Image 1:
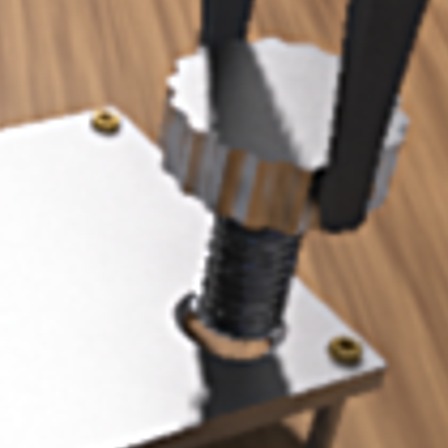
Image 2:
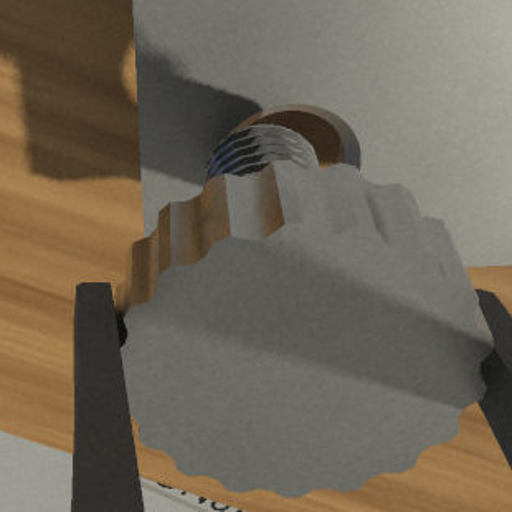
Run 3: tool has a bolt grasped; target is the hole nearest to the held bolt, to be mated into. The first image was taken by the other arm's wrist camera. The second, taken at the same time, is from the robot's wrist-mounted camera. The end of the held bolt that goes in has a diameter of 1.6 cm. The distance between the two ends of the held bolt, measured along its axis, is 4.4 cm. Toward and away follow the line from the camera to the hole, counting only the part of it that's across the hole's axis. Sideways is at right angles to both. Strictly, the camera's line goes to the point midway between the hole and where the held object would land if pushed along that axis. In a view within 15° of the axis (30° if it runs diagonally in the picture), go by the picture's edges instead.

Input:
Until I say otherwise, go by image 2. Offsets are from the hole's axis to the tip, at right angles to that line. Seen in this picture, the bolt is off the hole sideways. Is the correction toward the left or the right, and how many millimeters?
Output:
Toward the right, 3.8 mm
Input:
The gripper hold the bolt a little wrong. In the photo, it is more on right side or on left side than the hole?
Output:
Left side
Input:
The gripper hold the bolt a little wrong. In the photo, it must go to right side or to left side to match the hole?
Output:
Right side
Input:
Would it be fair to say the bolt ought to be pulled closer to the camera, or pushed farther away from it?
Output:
pushed
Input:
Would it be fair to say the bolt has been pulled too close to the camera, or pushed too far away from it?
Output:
pulled
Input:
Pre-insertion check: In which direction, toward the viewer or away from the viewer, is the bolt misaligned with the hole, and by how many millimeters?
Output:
Toward the viewer, 3.5 mm
